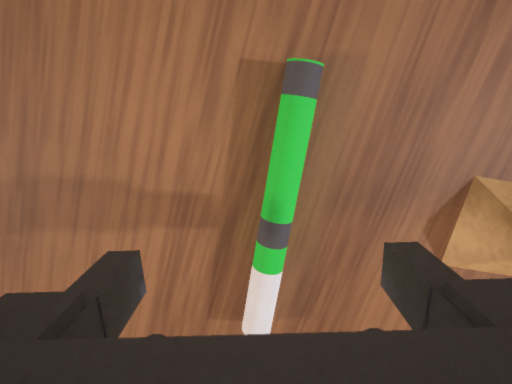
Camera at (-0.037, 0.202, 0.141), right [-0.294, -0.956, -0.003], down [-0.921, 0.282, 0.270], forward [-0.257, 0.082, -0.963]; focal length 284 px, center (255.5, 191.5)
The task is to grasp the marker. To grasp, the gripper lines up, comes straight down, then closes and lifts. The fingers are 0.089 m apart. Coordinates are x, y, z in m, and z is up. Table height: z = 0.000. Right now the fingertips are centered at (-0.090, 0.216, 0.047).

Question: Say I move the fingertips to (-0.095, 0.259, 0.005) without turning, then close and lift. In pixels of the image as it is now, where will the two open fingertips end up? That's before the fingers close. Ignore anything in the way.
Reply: (104, 256) and (270, 251)

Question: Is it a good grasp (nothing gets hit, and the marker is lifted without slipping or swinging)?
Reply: No

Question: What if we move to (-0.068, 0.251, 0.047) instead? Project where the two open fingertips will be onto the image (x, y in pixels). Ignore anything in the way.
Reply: (29, 243) and (273, 235)

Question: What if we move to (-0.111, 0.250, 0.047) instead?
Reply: (87, 335) and (308, 329)

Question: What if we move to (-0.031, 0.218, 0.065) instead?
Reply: (21, 114) and (364, 101)

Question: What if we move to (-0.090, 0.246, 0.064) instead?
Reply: (39, 322) and (312, 314)

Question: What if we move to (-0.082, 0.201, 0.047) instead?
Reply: (174, 240) and (420, 232)

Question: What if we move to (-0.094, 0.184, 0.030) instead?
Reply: (231, 235) and (441, 229)
